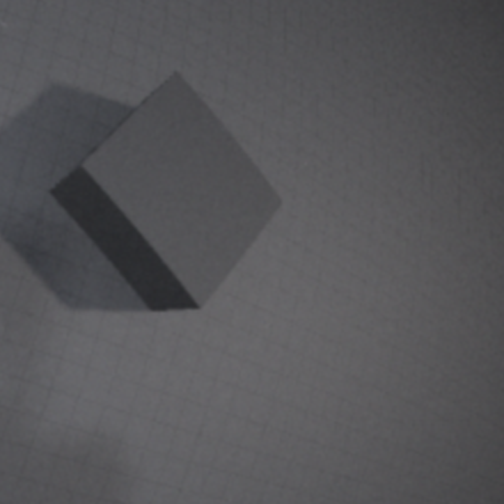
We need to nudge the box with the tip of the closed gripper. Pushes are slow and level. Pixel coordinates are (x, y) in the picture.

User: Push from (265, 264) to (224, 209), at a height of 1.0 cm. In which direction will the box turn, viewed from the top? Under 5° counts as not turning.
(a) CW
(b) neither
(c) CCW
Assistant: c
